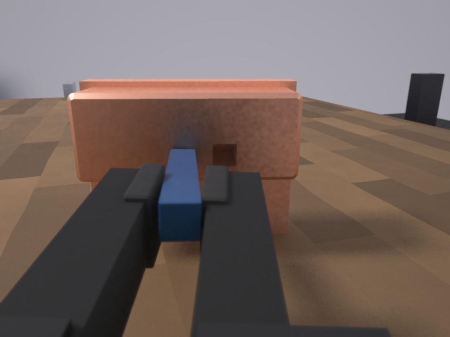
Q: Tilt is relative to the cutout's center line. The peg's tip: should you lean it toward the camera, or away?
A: toward
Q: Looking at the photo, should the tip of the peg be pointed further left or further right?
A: It should be pointed further right.
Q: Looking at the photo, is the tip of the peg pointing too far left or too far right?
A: It's pointing too far left.
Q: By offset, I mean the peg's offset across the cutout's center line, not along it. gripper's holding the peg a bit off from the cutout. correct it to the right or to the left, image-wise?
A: to the right
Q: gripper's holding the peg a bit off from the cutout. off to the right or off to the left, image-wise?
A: to the left
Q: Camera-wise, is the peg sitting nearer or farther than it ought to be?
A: farther
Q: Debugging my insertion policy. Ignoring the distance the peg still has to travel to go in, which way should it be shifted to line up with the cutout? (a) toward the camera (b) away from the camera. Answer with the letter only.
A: a
